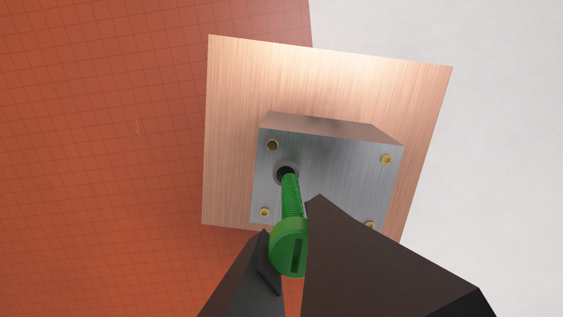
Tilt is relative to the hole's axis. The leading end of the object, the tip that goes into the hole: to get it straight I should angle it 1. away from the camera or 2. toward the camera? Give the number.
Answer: 2
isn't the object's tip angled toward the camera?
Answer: no
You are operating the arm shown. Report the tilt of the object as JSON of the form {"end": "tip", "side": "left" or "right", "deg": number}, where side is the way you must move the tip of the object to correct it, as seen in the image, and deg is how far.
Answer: {"end": "tip", "side": "right", "deg": 2}
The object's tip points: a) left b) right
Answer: a
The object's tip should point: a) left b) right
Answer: b
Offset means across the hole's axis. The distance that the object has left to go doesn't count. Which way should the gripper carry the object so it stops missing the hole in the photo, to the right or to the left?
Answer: It should carry it to the left.
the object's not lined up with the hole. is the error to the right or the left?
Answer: to the right
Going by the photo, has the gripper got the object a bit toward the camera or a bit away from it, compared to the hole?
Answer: A bit away from the camera, 1.9 mm.
